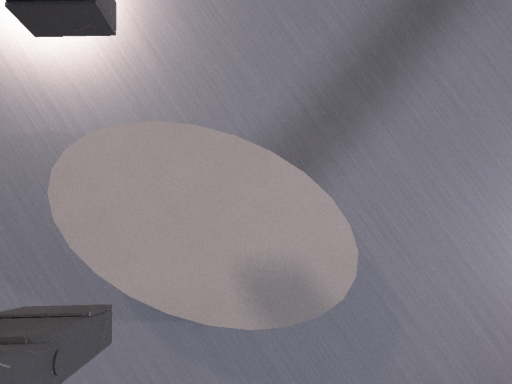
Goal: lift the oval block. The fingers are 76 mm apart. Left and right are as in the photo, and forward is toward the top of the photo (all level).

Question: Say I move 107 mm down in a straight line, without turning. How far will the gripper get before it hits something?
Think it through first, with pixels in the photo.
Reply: Path of the gripper's tip: (72, 166) to (151, 206)
Height above the table: 120 mm to 12 mm
After 84 mm, a finger hits the oval block at (165, 287).
Answer: About 84 mm
